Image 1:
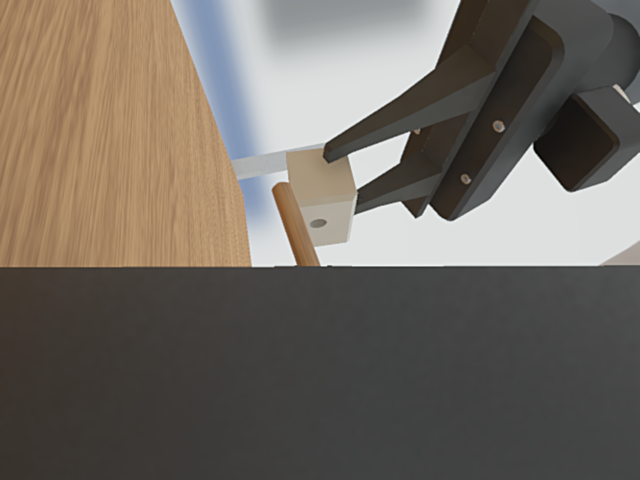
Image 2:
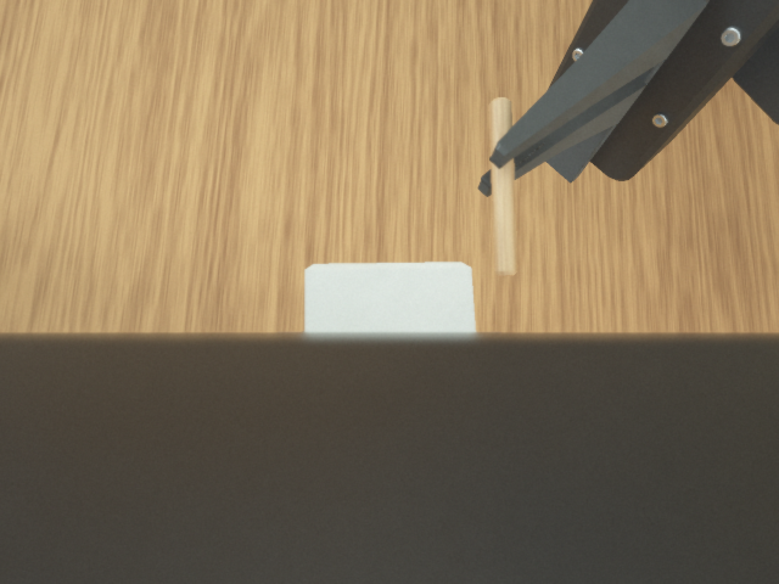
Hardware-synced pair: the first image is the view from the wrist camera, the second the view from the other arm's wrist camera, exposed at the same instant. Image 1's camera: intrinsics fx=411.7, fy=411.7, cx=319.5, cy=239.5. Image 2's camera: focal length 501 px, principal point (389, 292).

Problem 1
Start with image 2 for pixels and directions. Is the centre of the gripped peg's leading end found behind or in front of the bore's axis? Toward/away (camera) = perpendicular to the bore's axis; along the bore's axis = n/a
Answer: Behind
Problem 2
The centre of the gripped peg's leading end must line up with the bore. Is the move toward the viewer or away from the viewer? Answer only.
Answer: Toward
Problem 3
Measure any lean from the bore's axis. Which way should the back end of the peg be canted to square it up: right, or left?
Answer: It should be canted left.
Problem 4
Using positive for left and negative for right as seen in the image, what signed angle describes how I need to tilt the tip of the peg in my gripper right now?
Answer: -2°
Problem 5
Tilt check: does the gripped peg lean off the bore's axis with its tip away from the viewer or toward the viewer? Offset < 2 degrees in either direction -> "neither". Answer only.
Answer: Away
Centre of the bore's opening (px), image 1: (318, 223)
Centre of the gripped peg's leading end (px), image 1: (280, 185)
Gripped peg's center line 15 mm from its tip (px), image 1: (295, 227)
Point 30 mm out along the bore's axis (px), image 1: (332, 299)
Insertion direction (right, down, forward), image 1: [-0.16, -0.88, 0.45]
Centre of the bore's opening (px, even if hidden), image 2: (398, 275)
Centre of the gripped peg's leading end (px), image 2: (506, 275)
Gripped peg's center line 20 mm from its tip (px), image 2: (503, 203)
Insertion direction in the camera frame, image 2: [0.03, 0.98, -0.20]
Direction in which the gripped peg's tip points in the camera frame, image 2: [0.02, 1.00, -0.04]
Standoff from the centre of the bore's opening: 2.5 mm
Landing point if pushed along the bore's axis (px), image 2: (506, 284)
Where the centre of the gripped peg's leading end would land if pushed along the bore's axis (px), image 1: (279, 178)
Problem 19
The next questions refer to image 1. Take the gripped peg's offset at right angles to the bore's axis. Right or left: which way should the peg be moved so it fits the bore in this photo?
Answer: right
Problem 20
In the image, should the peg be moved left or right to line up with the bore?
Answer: Right
